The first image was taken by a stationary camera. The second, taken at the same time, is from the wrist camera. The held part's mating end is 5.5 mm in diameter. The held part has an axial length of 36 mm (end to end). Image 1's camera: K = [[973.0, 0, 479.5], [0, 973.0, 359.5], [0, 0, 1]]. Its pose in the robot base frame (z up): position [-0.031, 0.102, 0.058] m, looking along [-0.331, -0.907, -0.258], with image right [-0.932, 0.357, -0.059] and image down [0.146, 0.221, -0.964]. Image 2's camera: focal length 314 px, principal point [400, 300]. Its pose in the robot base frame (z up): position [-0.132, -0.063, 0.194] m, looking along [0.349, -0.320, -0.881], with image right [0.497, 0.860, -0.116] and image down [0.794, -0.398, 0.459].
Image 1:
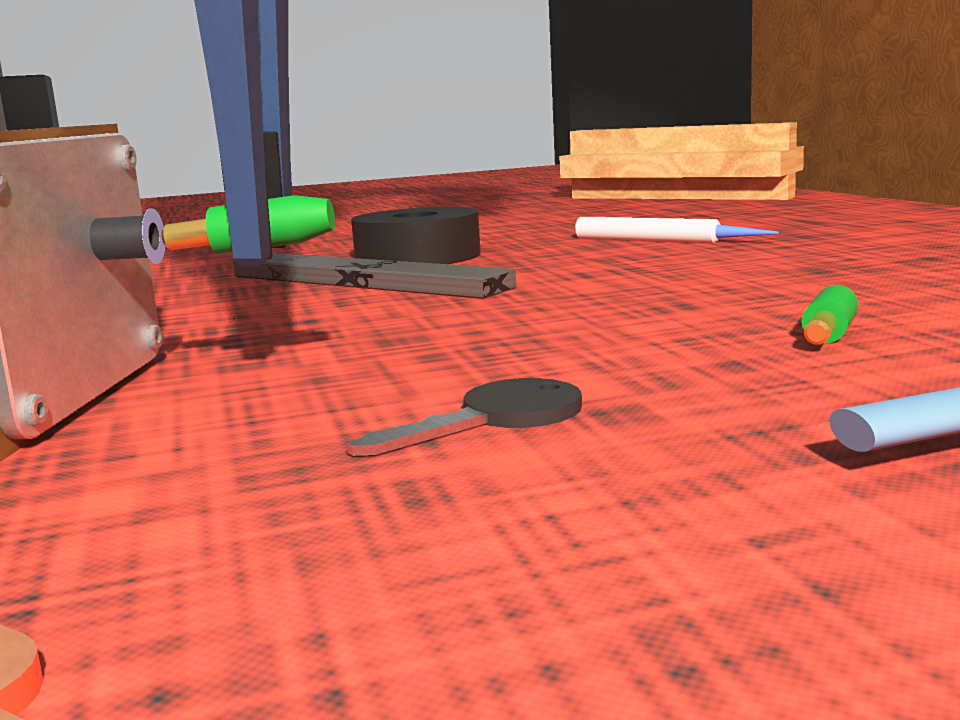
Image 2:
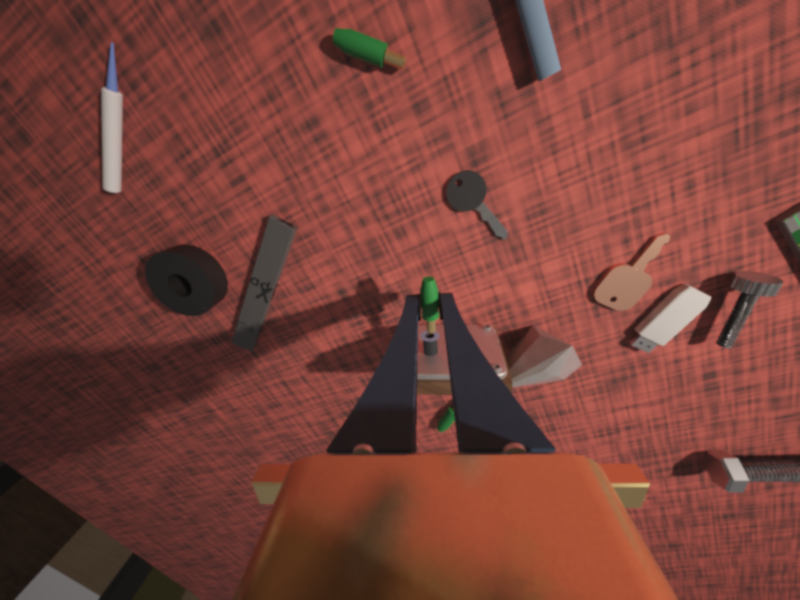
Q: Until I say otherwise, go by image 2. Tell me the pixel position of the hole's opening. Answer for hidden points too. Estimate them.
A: [429, 335]

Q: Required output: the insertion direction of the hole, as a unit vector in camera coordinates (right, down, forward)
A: [0.09, 0.89, 0.45]

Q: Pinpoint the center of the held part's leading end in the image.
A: [431, 331]

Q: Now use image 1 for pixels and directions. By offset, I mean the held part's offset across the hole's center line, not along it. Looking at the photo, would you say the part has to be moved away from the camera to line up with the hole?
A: Yes

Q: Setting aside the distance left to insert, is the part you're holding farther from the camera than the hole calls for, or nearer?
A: Nearer

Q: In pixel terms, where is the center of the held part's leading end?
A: [165, 237]

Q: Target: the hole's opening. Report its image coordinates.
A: [153, 236]

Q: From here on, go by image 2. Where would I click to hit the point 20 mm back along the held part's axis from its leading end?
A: [429, 303]

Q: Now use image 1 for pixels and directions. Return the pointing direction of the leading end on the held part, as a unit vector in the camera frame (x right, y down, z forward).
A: [-0.99, 0.12, 0.10]

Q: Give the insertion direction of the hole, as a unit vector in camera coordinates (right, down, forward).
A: [-1.00, 0.04, 0.08]

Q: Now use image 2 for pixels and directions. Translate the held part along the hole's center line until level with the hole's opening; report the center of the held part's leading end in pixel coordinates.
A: [431, 335]

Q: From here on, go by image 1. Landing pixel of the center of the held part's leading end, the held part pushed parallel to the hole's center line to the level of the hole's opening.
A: [152, 238]

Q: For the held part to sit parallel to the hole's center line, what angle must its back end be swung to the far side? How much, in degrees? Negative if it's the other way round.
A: 1

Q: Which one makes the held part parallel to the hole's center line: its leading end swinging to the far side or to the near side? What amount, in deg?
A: 1° to the near side

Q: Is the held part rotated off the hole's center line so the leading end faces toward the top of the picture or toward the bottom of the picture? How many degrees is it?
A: 5° down

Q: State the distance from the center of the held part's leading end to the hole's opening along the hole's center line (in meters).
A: 0.0029

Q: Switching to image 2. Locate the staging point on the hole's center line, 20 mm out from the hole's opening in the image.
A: [428, 306]

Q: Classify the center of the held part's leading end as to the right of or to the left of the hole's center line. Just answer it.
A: Right

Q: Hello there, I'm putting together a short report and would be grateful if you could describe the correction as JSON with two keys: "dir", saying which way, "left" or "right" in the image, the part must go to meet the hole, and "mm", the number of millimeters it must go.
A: {"dir": "left", "mm": 1.0}
